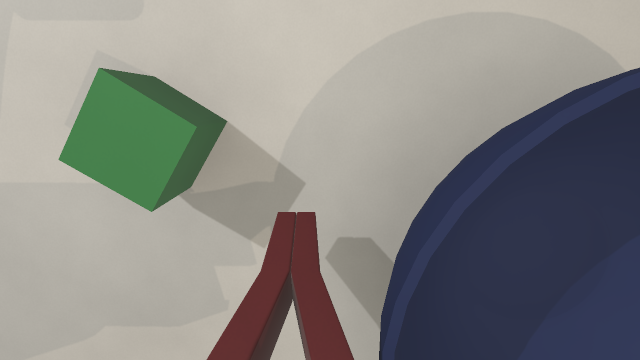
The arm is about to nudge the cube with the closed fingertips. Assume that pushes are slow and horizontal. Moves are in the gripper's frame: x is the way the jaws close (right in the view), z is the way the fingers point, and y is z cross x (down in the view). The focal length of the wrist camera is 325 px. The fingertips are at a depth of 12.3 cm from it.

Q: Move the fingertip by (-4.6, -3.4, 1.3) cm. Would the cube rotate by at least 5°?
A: Yes.

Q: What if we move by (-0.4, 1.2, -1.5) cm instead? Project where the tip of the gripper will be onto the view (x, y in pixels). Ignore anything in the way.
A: (283, 280)

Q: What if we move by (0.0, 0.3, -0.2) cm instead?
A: (297, 238)
